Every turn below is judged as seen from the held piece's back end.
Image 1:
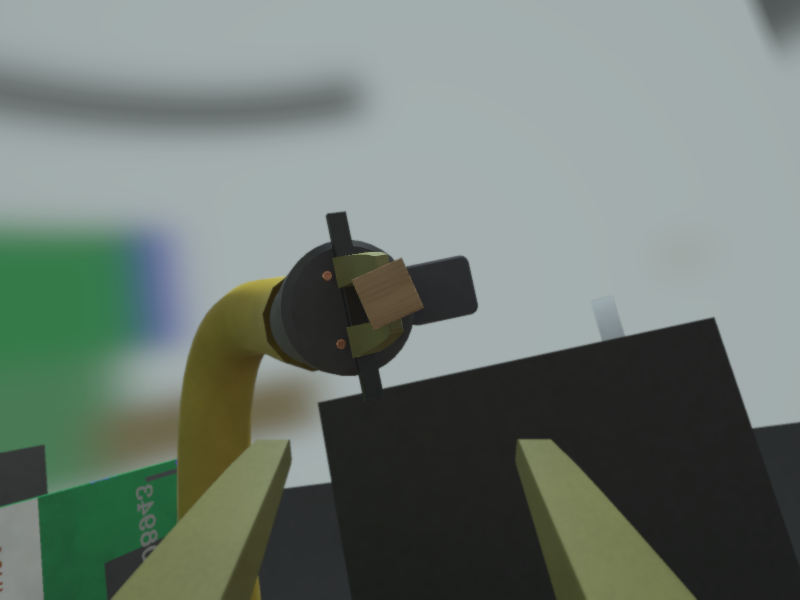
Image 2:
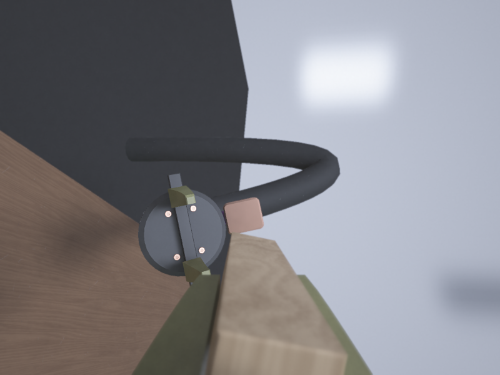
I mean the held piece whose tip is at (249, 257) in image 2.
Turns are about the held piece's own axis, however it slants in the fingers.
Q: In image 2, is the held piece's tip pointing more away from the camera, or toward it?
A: away
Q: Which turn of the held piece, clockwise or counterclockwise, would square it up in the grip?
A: counterclockwise
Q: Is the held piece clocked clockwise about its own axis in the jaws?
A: yes
